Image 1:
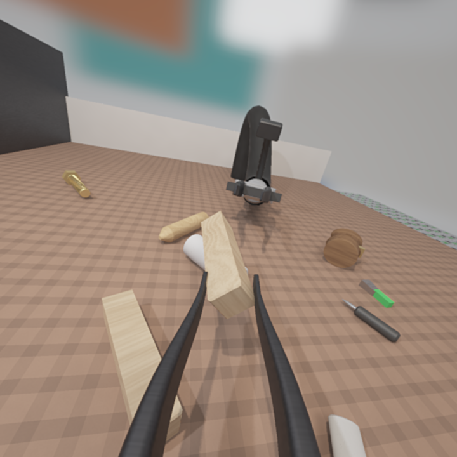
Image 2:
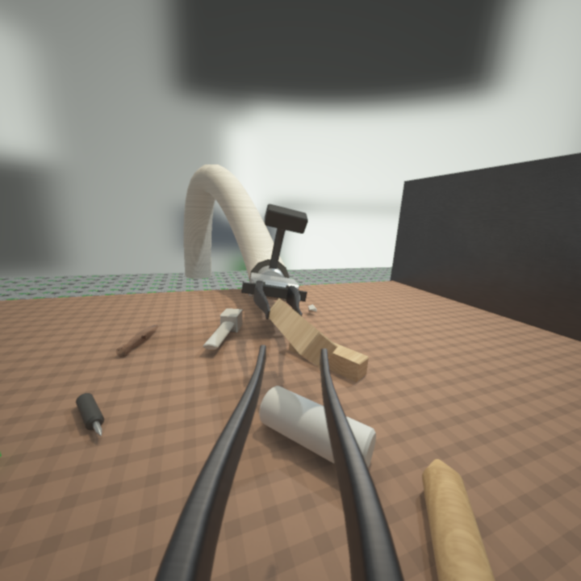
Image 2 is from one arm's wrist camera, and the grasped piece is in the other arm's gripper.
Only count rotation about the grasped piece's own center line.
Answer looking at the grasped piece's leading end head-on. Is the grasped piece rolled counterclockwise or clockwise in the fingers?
Clockwise
